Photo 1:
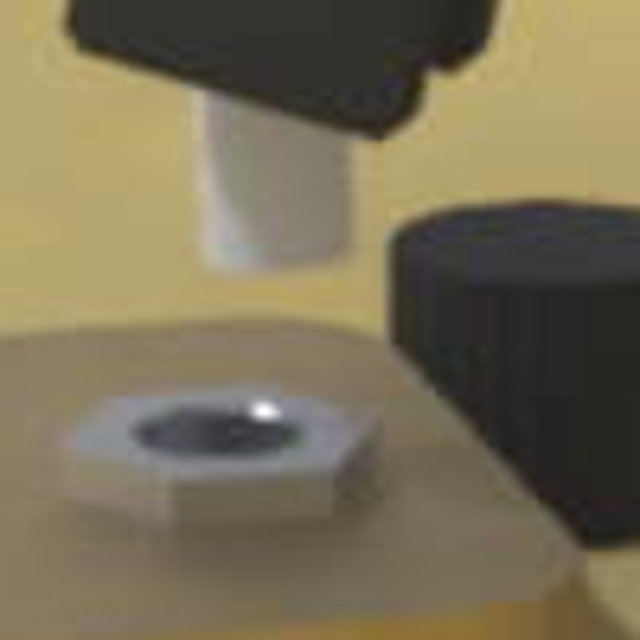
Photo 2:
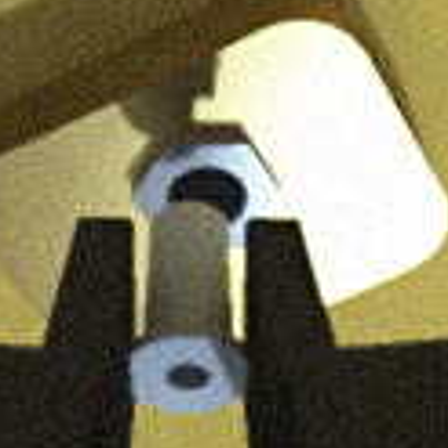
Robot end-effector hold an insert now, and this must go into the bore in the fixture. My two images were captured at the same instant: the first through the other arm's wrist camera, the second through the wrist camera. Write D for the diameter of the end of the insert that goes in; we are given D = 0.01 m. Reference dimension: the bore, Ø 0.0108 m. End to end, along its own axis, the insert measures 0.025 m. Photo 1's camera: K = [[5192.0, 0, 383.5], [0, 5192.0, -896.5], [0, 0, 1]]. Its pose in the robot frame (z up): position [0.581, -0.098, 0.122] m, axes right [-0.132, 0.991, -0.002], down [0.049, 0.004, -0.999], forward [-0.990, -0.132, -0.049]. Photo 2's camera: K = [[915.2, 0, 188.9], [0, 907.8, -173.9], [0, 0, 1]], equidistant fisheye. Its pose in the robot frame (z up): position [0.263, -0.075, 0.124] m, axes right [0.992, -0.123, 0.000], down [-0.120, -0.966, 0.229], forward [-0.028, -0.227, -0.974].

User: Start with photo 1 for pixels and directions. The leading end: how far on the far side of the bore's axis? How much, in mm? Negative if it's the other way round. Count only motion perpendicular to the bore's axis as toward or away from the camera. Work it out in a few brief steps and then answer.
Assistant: Photo 1: leading end at (280, 253), bore at (220, 431)
Photo 2: leading end at (189, 230), bore at (207, 199)
Let g be the gap along the axis, d the offset away from photo 1's camera, and s the offset to the right in photo 1
s ≈ 3.9 mm
In photo 1 it looks 11.1 mm out along the axis: 0.96 g + 0.29 d = 11.1
In photo 2 it looks -2.4 mm across the axis (right is positive): -0.97 d - 0.25 s = -2.4
Solving: g = 11.1 mm, d = 1.5 mm
=> 1.5

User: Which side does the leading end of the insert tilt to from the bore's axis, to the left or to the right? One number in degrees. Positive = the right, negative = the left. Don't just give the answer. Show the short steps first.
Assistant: Leading end at (280, 253)
10 mm back along its center line: (272, 99)
If it were straight, that would be at (279, 100)
The difference has a component of 7.1 px to the left
At about 15.49 px/mm, that's 7.1 / 15.49 = 0.5 mm
Its back end leans asin(0.5 / 10) = 3° that way, so its leading end points to the right
=> 3

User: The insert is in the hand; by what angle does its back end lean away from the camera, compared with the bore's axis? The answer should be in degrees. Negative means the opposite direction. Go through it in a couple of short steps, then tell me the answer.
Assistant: Leading end at (280, 253)
10 mm back along its center line: (272, 99)
If it were straight, that would be at (279, 100)
The difference has a component of 0.7 px further from the camera
At about 3.73 px/mm, that's 0.7 / 3.73 = 0.2 mm
Its back end leans asin(0.2 / 10) = 1° that way, so its leading end points nearer to the camera
=> 1
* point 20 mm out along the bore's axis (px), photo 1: (219, 124)
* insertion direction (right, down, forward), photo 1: [0.00, 1.00, 0.05]
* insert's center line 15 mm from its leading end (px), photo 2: (188, 314)
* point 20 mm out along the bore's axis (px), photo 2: (209, 295)
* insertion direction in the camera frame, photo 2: [0.00, -0.23, 0.97]
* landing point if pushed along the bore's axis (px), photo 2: (189, 180)
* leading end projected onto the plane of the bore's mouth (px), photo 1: (280, 424)
